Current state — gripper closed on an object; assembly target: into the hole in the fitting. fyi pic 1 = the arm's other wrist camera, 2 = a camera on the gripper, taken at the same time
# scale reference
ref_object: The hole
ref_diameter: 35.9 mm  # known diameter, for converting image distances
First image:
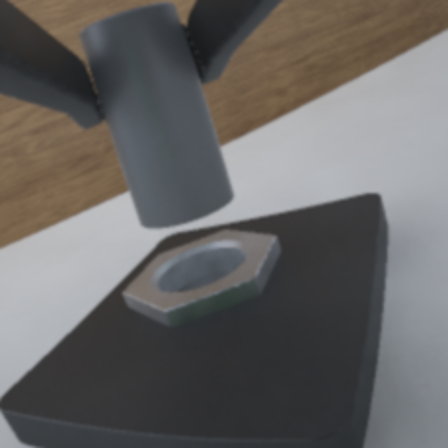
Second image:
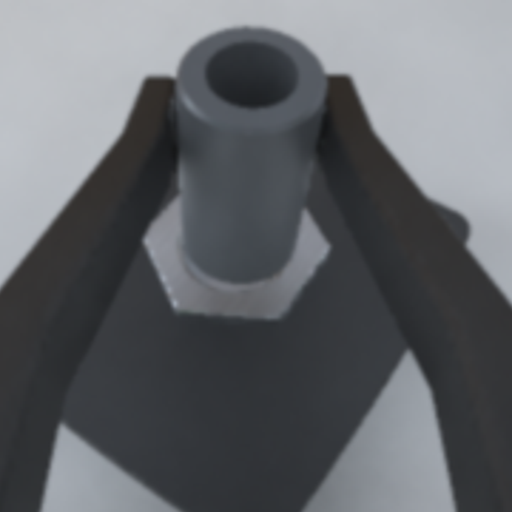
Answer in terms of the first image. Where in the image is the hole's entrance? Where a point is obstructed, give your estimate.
[199, 265]
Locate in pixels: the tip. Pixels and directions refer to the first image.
[186, 208]
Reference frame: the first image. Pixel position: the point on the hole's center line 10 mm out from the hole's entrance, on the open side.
[191, 242]
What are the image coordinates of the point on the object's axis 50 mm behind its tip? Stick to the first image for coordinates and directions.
[142, 69]
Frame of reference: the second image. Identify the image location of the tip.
[239, 234]
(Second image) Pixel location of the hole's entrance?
[235, 241]
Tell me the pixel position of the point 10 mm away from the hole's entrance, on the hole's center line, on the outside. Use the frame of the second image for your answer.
[234, 226]
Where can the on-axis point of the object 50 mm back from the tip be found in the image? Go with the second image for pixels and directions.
[248, 125]
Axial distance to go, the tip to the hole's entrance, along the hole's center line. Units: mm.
27.4 mm
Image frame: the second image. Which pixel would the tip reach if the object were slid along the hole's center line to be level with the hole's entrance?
[240, 277]
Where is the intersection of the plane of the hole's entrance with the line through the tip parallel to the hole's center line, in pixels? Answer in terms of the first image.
[211, 275]
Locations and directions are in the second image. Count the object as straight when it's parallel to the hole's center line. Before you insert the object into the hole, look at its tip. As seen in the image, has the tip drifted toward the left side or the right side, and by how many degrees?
The left side, 3 degrees
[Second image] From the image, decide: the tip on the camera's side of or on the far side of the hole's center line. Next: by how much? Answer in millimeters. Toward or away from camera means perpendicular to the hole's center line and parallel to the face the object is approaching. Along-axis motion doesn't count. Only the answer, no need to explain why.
Camera's side, 13.8 mm
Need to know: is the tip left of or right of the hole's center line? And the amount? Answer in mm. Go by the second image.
Right, 1.4 mm
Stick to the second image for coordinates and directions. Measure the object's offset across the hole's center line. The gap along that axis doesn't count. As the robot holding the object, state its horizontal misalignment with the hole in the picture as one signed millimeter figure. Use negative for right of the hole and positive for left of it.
-1.4 mm
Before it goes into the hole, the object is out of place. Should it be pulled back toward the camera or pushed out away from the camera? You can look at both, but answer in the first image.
Pushed out
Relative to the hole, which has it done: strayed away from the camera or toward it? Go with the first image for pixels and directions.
toward
